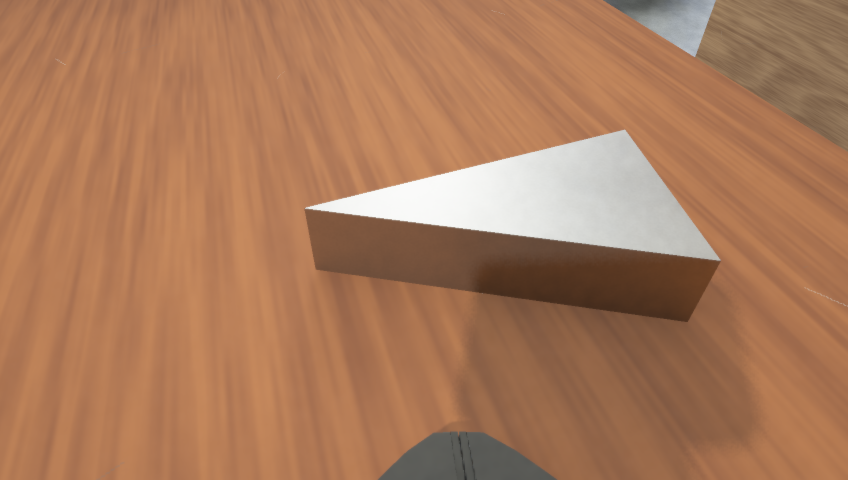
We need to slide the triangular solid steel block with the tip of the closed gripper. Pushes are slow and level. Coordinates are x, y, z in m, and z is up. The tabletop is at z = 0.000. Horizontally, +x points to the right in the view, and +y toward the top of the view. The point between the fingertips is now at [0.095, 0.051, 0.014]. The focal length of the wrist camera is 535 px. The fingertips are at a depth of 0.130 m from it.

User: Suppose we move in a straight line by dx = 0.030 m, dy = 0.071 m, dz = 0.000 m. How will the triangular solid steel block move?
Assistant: It slides along with almost no turn.

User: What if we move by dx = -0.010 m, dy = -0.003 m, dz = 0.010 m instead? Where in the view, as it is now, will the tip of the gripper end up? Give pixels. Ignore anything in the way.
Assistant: [415, 430]

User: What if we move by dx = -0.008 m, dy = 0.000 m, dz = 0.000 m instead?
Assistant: [426, 438]

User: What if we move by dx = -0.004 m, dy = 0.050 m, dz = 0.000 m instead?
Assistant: [436, 285]
